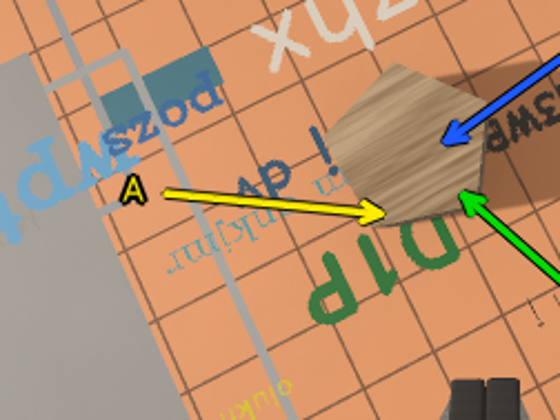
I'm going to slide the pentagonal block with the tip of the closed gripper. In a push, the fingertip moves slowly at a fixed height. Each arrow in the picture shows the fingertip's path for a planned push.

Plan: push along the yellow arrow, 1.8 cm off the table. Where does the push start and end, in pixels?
From (166, 193) to (380, 214)

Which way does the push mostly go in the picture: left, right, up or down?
right

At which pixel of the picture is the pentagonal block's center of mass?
(417, 151)

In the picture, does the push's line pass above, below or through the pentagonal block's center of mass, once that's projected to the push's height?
Below it

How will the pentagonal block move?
It slides, and turns counterclockwise by about 25° (seen from above).
